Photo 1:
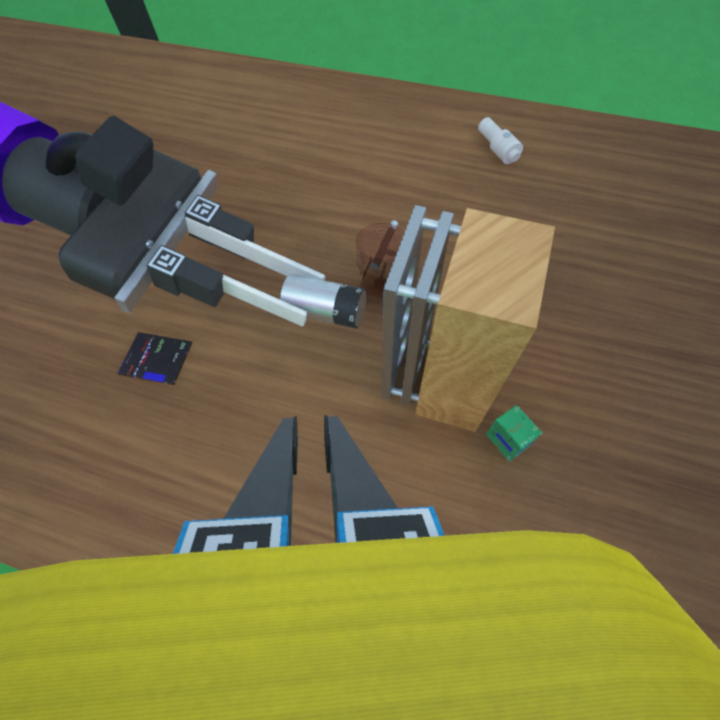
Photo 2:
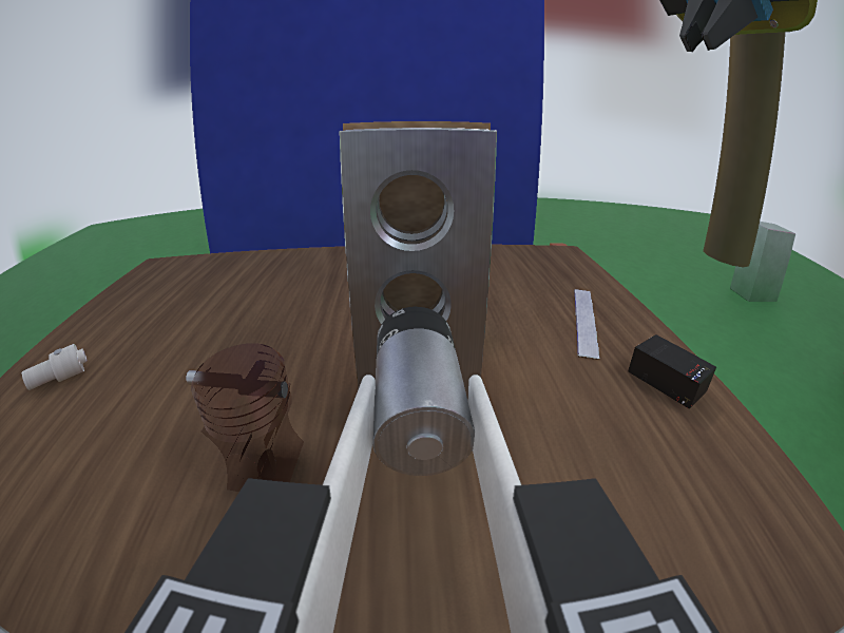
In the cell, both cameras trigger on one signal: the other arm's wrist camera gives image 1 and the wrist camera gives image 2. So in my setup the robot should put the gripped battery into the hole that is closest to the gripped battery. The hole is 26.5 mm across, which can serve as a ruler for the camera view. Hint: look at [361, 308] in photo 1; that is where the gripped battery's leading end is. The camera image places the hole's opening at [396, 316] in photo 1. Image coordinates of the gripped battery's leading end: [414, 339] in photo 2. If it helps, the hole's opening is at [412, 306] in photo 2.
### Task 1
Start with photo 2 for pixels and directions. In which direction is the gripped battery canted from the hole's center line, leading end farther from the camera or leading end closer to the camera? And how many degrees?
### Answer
Closer, 1.8°

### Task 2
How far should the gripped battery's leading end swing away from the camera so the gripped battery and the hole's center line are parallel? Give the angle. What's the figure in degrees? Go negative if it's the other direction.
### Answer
1.8

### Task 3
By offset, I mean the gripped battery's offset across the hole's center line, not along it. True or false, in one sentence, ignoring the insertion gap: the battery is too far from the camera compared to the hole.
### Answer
True, it is too far from the camera.

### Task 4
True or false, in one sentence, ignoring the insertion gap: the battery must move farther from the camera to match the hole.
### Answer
False, it must not move farther from the camera.
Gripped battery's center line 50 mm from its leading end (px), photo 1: [288, 293]
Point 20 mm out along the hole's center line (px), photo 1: [366, 308]
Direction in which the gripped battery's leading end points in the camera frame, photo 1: [0.96, 0.22, -0.18]
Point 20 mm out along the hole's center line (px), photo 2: [413, 330]
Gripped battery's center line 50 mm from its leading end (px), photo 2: [424, 445]
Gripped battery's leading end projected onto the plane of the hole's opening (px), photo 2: [413, 309]
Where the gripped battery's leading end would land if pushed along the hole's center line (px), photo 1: [396, 318]
